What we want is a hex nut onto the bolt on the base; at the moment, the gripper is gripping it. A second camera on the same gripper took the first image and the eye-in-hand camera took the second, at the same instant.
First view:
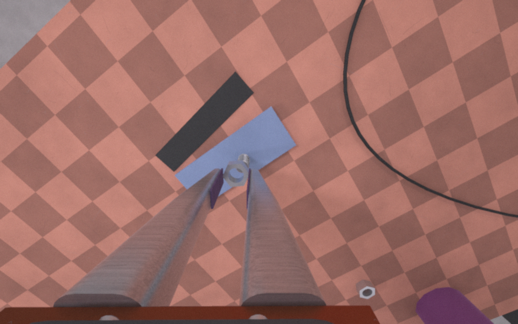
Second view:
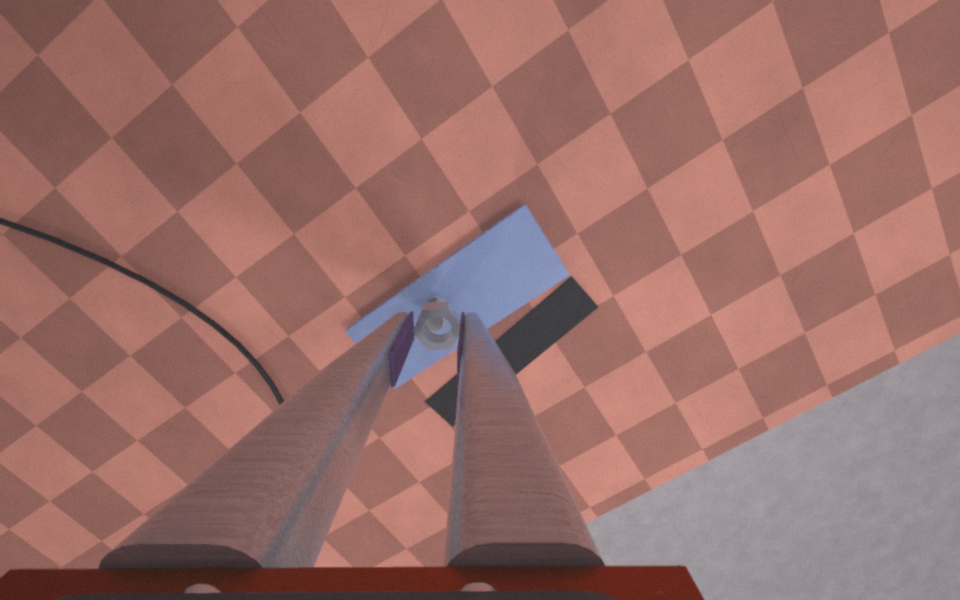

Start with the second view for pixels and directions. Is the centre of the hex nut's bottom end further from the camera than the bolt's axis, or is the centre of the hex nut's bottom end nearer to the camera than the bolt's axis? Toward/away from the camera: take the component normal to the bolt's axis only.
nearer

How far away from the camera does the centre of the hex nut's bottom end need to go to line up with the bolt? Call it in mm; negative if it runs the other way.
3

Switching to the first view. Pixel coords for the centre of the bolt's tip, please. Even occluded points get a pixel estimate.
[242, 166]

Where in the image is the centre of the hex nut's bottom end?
[237, 171]

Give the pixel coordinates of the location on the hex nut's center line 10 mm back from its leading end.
[235, 175]

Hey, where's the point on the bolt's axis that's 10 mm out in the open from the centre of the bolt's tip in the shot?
[241, 170]

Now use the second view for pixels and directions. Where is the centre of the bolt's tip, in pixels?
[432, 321]

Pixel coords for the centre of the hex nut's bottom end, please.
[439, 321]

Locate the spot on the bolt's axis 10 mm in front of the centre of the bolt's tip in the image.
[430, 328]

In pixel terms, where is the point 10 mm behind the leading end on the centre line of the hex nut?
[437, 329]

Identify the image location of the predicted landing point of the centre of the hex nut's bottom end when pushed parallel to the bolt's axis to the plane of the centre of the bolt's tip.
[440, 317]

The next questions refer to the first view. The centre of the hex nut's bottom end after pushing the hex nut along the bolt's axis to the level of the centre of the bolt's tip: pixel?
[237, 168]

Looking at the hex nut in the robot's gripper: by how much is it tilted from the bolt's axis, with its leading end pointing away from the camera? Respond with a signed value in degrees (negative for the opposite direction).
0
